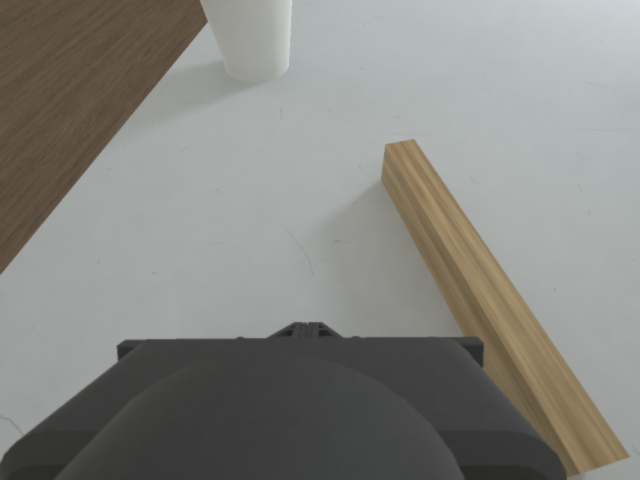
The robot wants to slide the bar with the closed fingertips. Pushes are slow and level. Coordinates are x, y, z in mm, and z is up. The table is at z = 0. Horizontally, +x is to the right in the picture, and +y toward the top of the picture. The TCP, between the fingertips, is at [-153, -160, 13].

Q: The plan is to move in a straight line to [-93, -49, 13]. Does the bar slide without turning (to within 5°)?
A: No.

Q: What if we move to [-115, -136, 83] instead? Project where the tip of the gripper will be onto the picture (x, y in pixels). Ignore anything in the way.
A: [417, 155]
